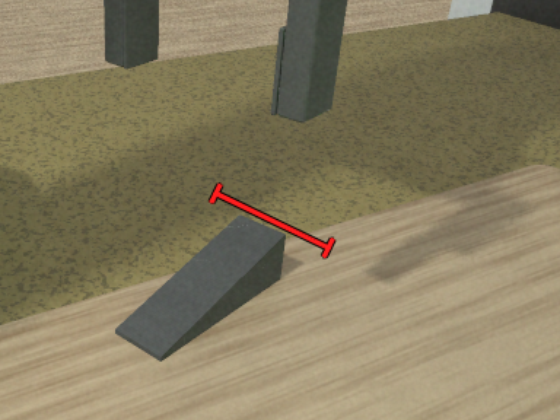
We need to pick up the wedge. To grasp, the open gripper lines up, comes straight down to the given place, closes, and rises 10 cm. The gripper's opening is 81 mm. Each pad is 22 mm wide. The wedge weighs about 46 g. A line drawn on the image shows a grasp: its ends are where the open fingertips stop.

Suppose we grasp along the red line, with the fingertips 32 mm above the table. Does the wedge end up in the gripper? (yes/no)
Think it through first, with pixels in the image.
Open fingertips: (215, 193) and (328, 247)
Way in: clear.
Between the pads: nothing. They close 2 mm short of it.
Answer: no
